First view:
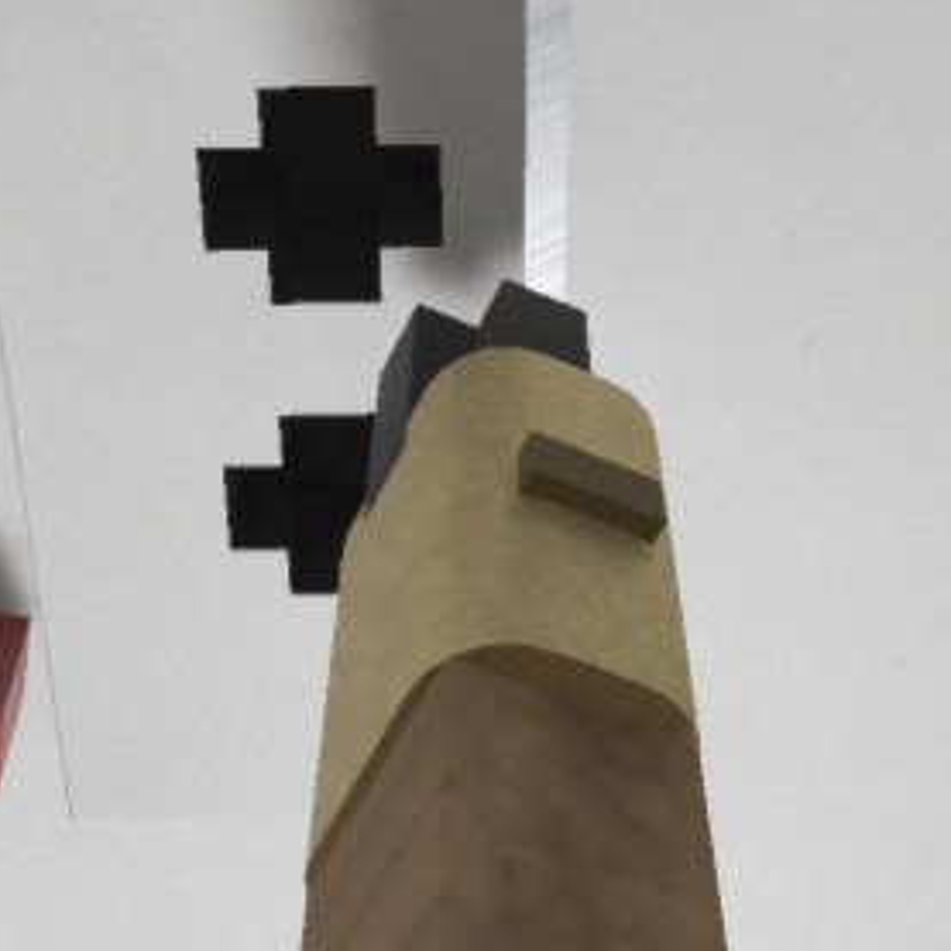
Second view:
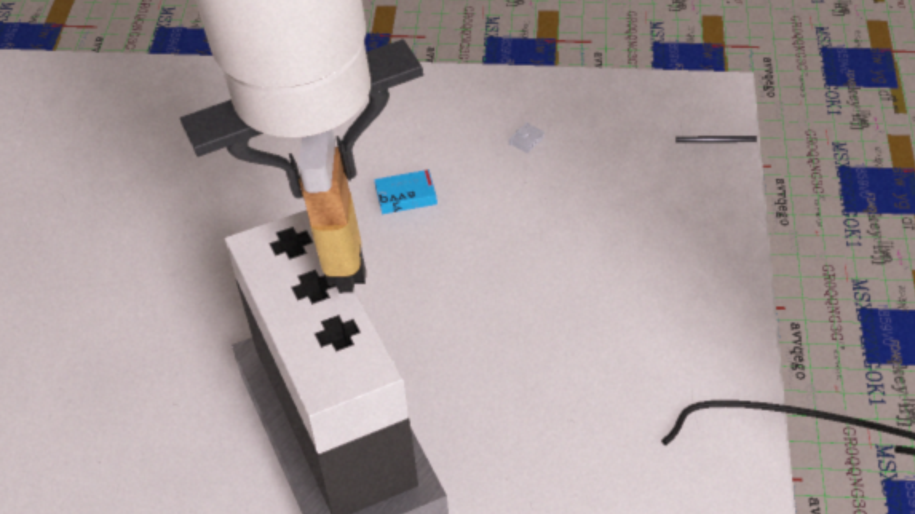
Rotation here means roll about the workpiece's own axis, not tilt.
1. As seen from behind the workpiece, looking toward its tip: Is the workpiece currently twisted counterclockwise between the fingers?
no
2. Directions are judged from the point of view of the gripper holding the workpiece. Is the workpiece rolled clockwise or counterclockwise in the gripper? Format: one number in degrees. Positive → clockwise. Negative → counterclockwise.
+25.4
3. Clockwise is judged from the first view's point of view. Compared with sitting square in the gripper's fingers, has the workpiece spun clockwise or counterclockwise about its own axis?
clockwise
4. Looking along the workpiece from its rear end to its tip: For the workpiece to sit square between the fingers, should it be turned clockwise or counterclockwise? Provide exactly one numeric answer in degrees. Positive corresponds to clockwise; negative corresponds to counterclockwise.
-25.4
